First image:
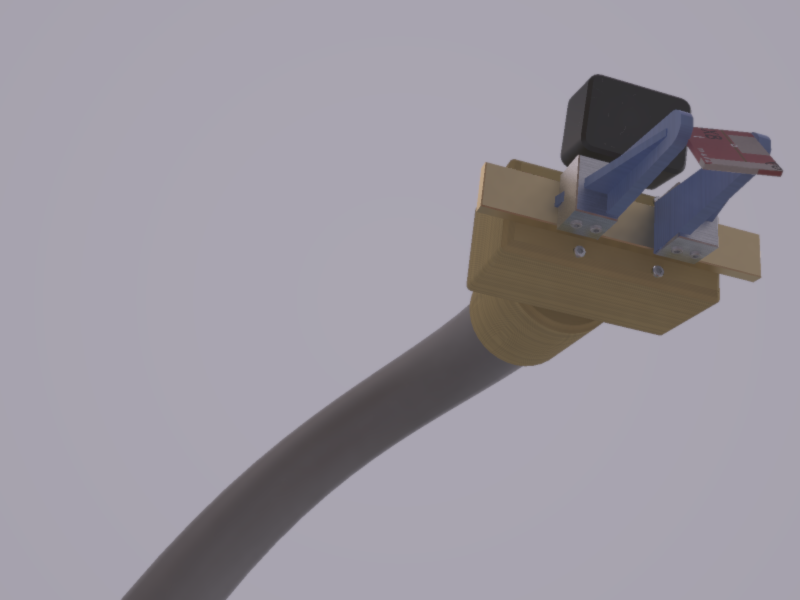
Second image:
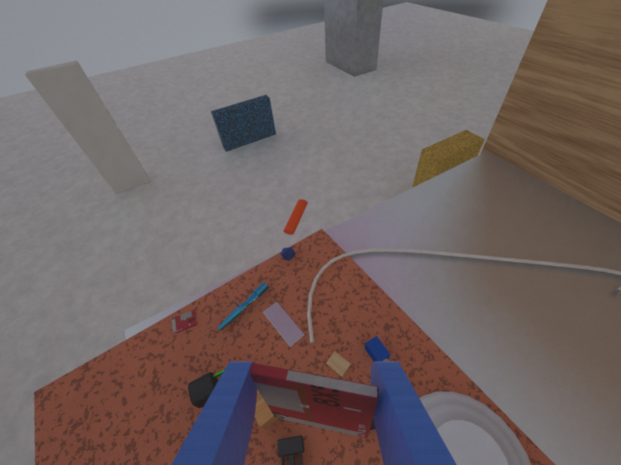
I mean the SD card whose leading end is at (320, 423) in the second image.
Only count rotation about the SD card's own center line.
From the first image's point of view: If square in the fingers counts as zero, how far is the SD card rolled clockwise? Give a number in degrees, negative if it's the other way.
-11
